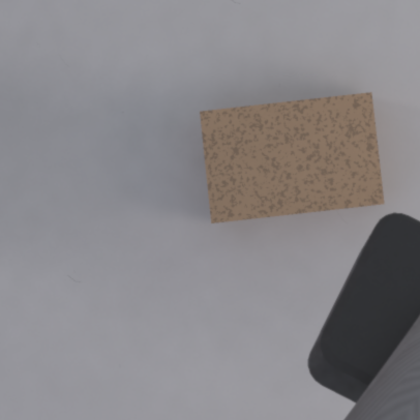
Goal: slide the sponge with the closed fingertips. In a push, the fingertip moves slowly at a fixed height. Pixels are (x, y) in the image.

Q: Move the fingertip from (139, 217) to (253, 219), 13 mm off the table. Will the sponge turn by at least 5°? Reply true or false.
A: true
